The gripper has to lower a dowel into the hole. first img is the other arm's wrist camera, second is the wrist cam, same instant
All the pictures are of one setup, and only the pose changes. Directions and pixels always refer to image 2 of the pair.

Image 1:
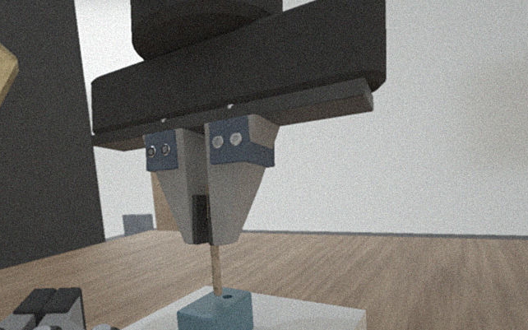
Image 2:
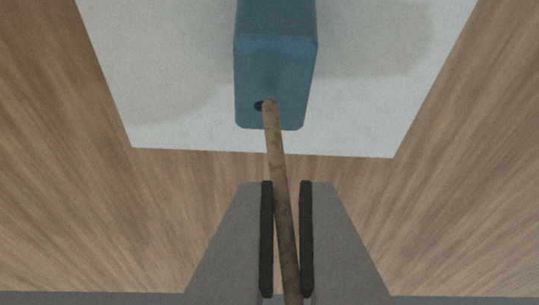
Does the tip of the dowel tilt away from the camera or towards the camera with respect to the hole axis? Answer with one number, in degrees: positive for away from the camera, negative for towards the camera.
-13

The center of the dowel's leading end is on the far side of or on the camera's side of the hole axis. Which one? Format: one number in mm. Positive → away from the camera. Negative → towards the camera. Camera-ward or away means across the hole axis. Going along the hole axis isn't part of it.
-5.1

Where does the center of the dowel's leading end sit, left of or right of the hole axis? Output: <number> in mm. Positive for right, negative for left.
+1.5

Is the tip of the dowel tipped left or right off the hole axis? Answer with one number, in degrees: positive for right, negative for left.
-8

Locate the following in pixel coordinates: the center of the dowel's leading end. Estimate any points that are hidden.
(269, 99)

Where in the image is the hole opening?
(262, 106)

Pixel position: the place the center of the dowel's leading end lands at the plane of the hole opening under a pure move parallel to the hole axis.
(269, 94)

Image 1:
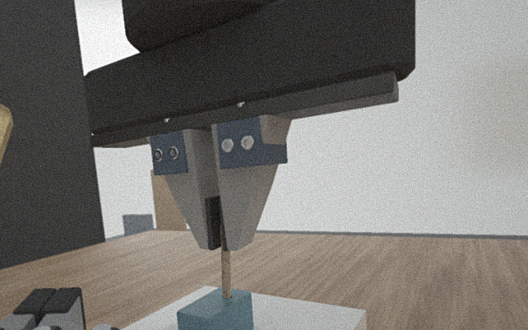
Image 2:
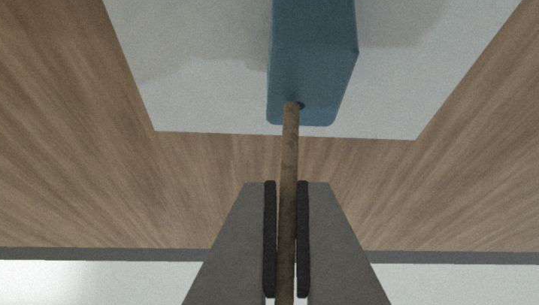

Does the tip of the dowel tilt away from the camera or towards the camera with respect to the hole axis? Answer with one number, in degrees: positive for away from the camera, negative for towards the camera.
-3

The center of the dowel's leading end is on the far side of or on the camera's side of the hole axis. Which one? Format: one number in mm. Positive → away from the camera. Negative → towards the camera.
-2.7

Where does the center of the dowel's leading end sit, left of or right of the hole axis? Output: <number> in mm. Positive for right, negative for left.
-1.0

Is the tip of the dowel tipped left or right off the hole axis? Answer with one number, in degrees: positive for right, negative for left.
+2

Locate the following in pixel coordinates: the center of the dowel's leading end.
(291, 101)

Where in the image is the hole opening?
(295, 106)

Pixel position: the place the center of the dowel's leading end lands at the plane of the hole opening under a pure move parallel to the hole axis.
(291, 100)
